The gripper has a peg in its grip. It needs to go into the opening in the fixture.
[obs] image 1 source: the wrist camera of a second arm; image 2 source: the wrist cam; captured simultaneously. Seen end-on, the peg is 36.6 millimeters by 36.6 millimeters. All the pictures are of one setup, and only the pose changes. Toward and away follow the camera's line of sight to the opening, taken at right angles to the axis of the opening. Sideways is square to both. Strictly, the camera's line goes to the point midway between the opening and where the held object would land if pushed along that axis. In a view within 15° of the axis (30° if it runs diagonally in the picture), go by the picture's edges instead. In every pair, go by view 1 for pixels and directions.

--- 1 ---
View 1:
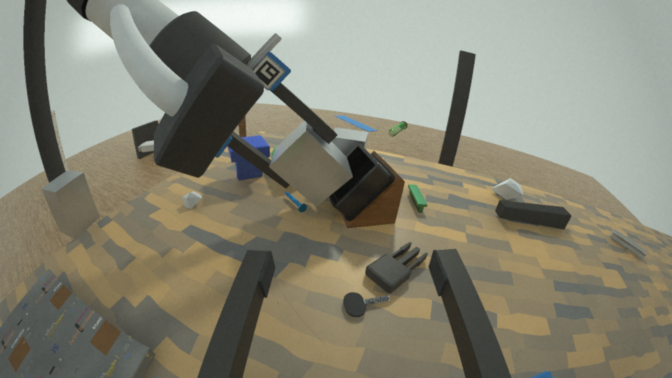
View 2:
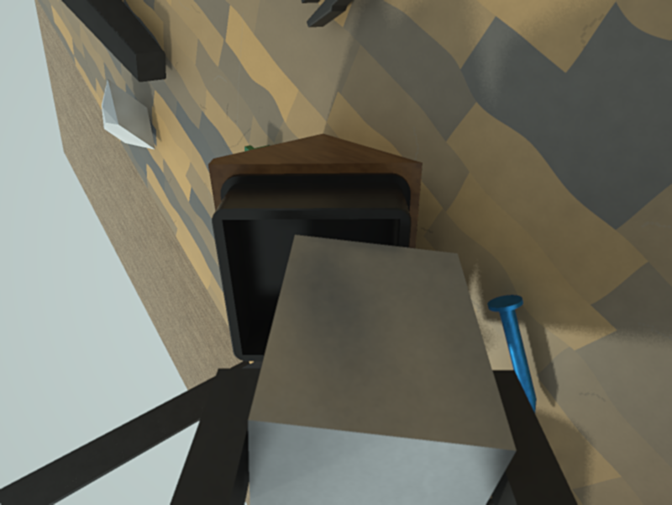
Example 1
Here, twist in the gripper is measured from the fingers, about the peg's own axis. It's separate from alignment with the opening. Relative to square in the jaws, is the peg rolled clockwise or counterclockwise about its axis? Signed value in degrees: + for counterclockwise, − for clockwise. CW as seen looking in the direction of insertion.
-6
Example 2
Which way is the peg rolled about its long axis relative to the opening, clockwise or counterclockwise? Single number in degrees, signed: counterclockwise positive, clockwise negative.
-7
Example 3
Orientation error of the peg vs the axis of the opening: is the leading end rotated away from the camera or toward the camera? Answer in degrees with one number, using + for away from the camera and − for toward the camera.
-4
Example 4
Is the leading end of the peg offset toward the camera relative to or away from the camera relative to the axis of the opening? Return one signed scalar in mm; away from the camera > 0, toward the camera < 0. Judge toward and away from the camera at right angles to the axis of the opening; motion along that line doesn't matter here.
+2.9
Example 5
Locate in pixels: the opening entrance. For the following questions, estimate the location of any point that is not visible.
[347, 172]

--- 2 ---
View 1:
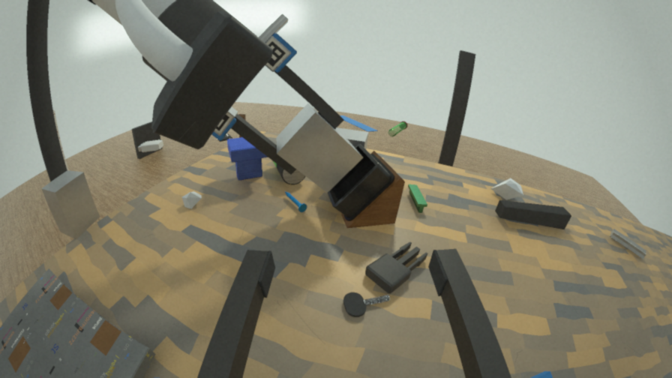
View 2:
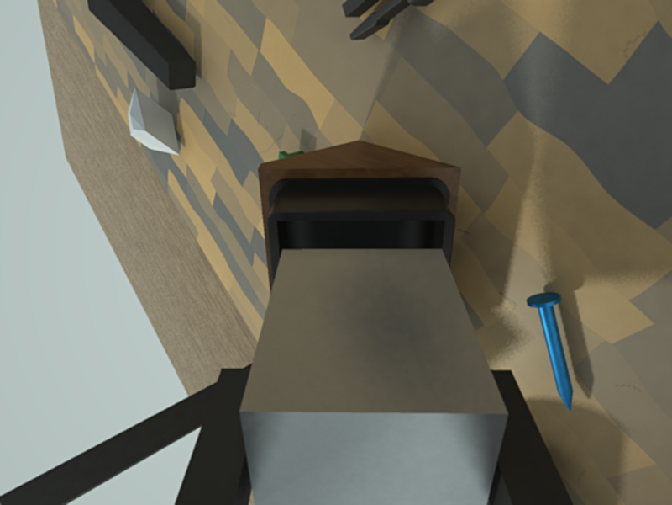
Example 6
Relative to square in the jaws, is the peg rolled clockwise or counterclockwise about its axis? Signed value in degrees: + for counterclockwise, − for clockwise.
0
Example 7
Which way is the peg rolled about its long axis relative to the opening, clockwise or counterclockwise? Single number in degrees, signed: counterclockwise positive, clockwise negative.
0
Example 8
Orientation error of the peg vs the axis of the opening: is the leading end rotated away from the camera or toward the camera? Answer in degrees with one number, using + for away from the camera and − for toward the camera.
0
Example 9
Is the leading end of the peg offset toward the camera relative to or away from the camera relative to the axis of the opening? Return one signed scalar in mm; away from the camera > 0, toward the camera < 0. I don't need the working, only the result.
0.0
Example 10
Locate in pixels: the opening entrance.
[347, 172]

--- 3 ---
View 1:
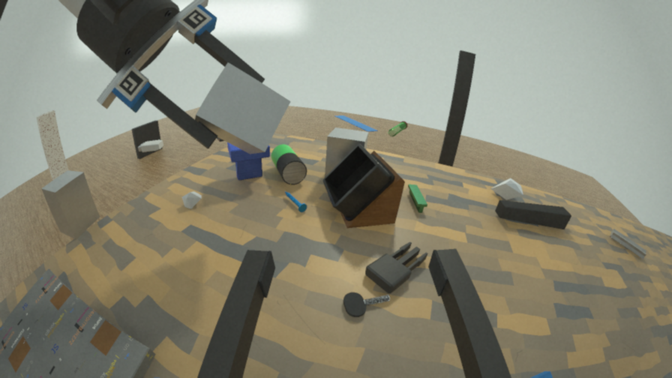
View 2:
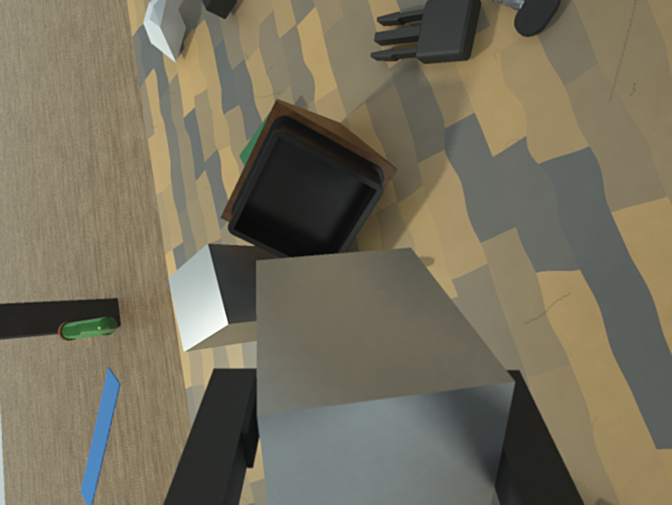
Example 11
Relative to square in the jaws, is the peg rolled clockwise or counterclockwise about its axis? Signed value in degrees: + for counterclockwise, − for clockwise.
0
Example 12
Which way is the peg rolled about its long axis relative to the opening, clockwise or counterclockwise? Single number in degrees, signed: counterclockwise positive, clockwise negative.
+30
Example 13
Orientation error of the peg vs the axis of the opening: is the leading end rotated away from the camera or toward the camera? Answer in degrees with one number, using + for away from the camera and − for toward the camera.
+5
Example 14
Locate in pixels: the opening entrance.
[347, 172]

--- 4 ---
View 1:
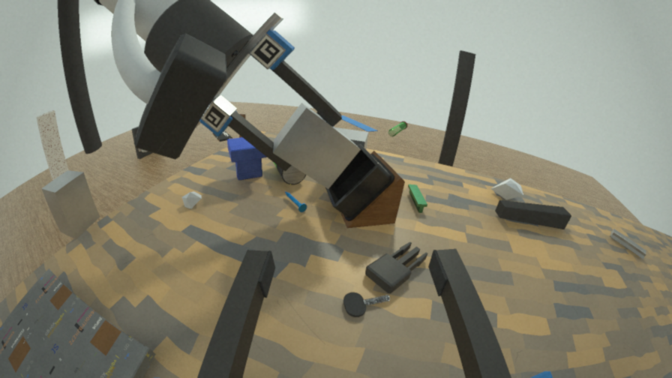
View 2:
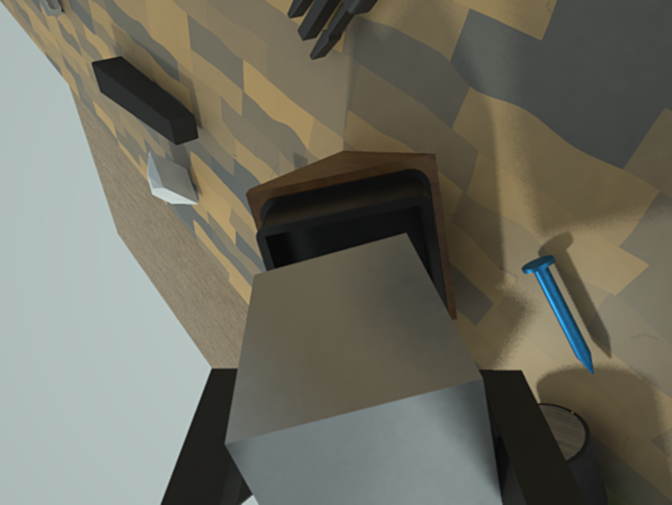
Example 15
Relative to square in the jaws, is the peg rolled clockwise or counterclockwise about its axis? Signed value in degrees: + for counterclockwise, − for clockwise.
+14
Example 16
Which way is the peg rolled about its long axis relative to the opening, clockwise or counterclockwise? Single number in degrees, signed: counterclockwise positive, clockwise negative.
+2
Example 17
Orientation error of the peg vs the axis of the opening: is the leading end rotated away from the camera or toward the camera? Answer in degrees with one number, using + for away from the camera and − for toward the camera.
-4
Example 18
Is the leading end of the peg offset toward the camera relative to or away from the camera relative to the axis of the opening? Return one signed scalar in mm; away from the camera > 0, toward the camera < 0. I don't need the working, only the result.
-0.9
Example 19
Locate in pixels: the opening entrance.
[347, 172]

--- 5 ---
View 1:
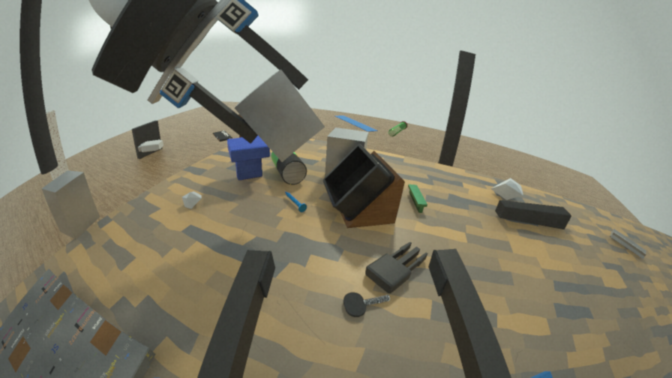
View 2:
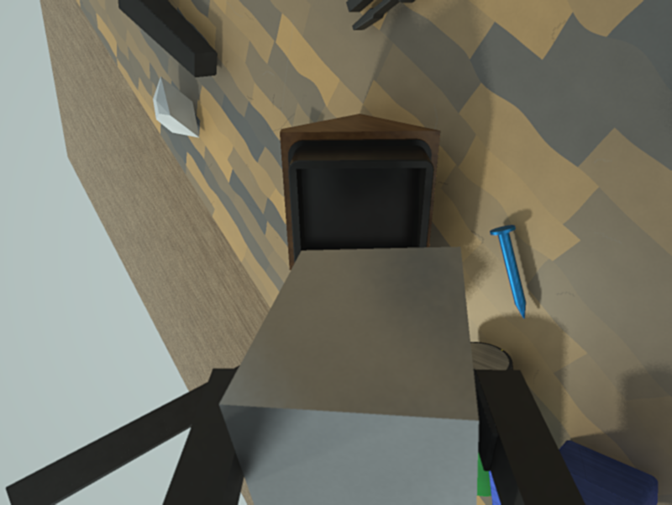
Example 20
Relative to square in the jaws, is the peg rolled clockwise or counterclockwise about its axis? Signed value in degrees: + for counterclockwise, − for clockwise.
+7
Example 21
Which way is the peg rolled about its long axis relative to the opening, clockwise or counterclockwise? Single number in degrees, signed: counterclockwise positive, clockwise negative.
+7
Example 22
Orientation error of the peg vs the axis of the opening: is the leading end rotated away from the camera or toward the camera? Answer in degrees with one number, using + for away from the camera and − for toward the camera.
+1
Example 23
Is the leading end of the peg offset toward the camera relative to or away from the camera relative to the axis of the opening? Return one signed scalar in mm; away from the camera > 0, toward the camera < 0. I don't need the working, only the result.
+1.6
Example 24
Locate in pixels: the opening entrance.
[347, 172]

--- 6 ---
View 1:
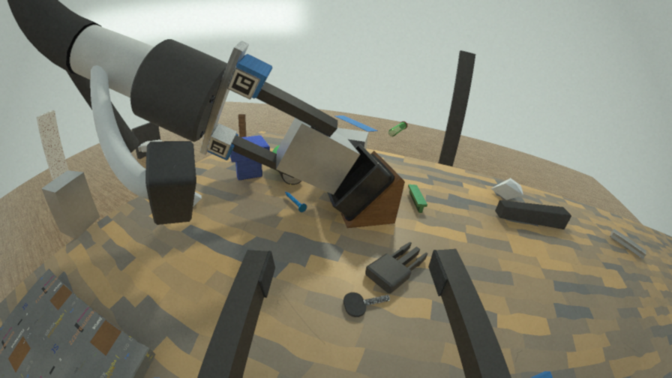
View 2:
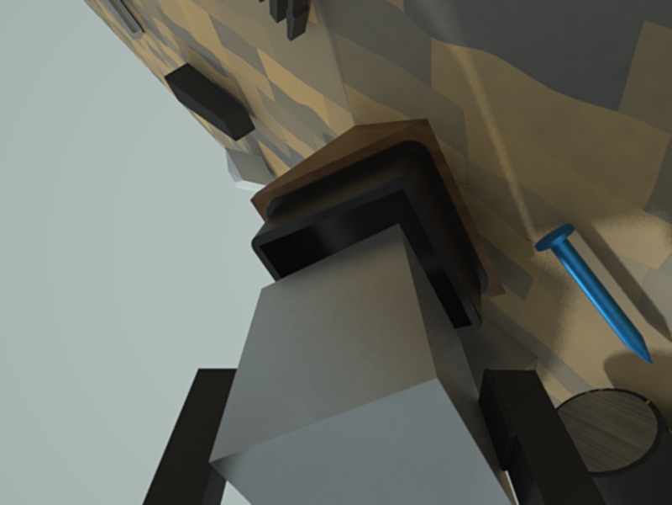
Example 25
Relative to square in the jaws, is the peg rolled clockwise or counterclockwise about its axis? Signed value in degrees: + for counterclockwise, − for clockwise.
+28
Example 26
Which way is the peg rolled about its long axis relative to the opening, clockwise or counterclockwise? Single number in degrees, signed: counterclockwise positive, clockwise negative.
0
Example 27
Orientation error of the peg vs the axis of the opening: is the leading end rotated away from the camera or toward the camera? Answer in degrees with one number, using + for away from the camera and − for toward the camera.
-3
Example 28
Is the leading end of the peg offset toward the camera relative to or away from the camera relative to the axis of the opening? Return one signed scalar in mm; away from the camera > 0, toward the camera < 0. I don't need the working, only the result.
+3.2
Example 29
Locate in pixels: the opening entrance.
[347, 172]
